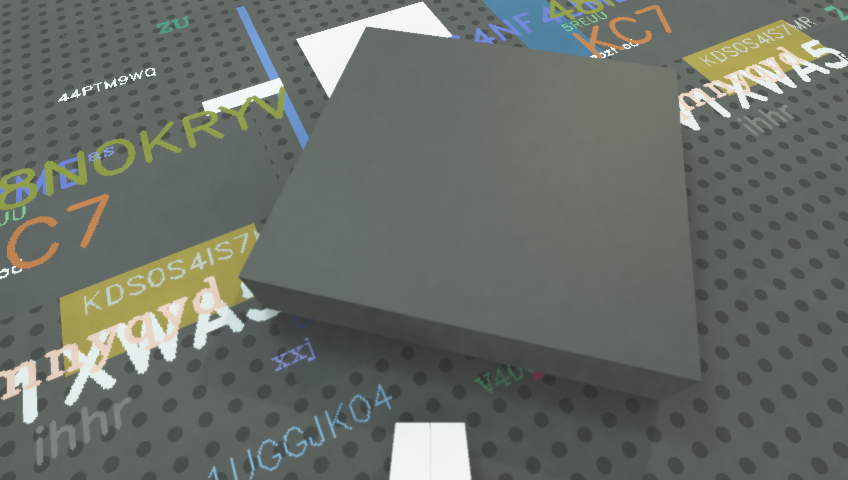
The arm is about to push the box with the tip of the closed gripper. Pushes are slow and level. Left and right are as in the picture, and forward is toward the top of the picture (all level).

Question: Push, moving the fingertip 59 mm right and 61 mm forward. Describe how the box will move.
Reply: It slides, and turns counterclockwise by about 25° (seen from above).

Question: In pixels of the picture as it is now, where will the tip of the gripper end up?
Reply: (587, 261)
